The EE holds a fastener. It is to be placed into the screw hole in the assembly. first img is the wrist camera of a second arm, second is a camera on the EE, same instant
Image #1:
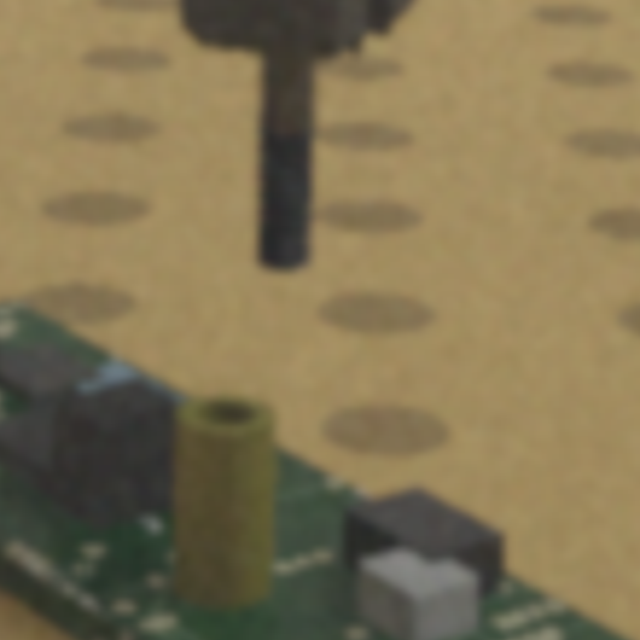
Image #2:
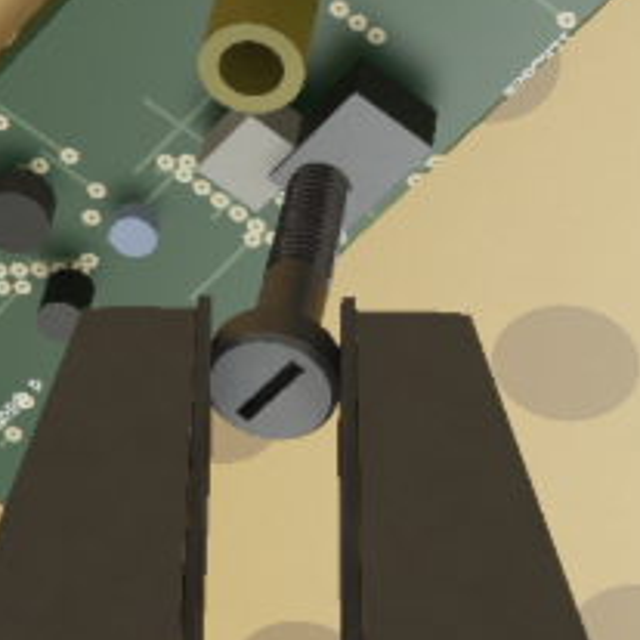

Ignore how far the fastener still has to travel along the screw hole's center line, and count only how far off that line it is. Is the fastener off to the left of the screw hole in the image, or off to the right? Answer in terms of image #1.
It's off to the right.

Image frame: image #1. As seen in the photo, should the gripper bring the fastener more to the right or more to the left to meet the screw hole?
It should bring it more to the left.

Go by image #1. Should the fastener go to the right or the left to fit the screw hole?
It should go to the left.

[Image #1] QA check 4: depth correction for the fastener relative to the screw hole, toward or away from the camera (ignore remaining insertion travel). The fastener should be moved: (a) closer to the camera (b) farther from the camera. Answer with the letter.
a

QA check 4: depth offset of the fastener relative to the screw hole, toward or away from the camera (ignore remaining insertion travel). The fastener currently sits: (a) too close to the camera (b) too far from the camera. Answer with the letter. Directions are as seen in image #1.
b

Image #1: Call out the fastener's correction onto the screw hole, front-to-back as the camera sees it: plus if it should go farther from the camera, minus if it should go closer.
-4.6 mm

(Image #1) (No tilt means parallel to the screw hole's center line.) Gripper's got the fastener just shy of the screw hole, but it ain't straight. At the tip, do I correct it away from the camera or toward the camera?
Toward
